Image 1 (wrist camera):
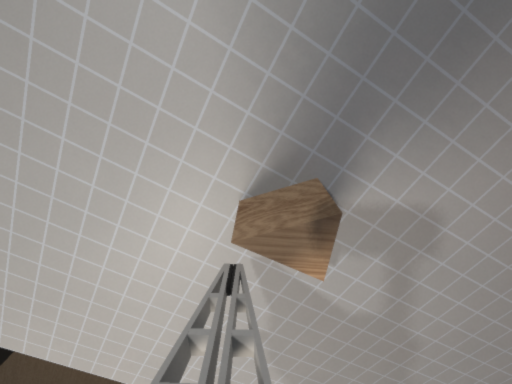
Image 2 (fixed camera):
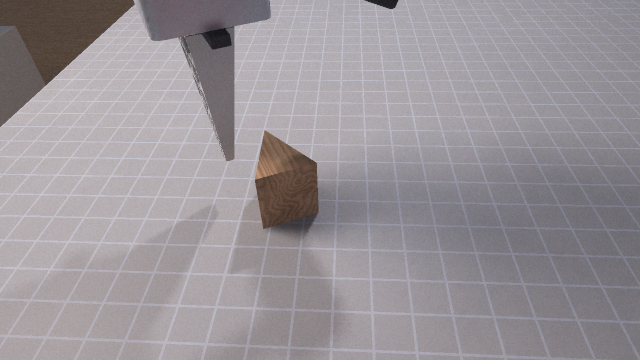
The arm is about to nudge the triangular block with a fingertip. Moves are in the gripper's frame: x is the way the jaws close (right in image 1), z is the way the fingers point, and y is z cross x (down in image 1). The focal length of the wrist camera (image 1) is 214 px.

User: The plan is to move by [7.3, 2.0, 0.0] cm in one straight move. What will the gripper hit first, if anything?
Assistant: Nothing

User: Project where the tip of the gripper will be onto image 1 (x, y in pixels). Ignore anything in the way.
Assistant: [356, 295]

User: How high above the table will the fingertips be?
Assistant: 3.0 cm

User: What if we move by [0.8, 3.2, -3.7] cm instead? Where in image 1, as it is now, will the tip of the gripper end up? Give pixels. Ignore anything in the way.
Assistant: [244, 377]

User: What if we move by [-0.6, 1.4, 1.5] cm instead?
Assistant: [227, 267]

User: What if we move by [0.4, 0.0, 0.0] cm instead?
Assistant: [240, 267]

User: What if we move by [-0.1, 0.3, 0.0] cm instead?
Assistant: [232, 271]
